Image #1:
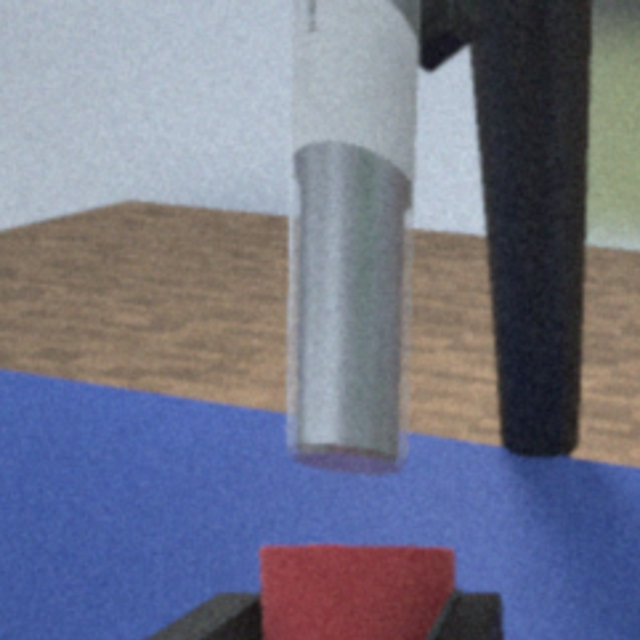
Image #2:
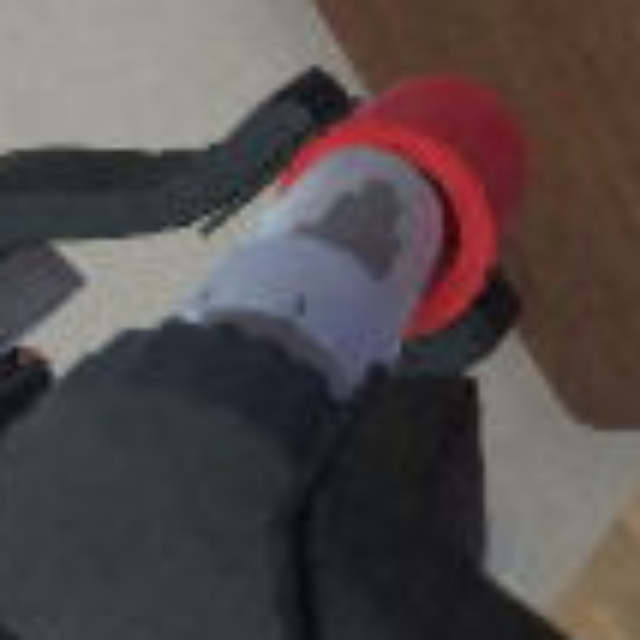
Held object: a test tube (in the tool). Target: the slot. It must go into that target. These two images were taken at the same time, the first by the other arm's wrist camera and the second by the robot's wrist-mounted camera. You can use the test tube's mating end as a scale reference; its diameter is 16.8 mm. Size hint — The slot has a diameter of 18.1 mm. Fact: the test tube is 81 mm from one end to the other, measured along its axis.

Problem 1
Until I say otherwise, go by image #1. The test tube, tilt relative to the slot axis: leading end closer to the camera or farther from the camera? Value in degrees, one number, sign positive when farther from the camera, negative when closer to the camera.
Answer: -2
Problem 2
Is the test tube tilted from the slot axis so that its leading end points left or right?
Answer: left
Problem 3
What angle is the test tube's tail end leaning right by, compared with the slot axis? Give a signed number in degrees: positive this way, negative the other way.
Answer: 3
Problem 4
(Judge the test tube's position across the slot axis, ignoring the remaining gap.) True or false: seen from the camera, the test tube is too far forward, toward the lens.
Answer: False
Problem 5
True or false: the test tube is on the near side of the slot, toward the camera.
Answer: False
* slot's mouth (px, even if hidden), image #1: (361, 548)
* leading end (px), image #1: (348, 464)
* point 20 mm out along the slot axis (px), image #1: (356, 405)
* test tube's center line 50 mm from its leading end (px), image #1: (356, 112)
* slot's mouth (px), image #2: (383, 234)
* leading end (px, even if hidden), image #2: (367, 221)
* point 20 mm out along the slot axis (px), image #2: (343, 280)
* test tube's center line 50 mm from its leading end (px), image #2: (270, 373)
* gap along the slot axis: 0.0125 m
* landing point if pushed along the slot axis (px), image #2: (390, 196)
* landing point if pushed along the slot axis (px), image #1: (351, 549)
